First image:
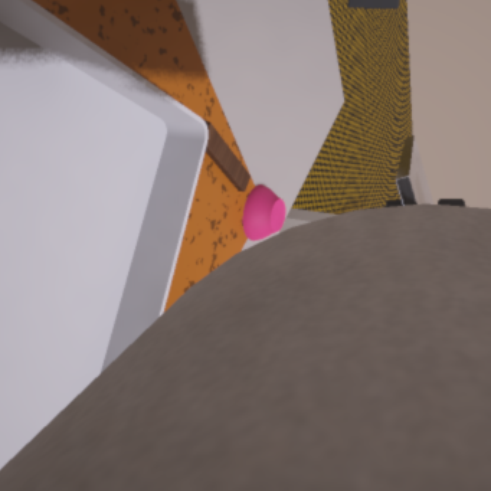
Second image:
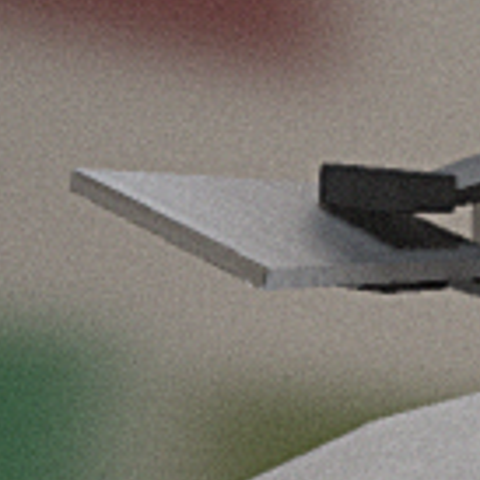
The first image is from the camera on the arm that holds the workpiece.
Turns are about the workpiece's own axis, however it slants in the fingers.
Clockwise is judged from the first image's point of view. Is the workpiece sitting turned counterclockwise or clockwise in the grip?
Counterclockwise

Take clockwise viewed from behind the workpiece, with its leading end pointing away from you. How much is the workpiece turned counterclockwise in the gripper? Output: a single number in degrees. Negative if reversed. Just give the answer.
14

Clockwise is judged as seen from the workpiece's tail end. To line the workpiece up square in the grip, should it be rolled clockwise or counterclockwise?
Clockwise
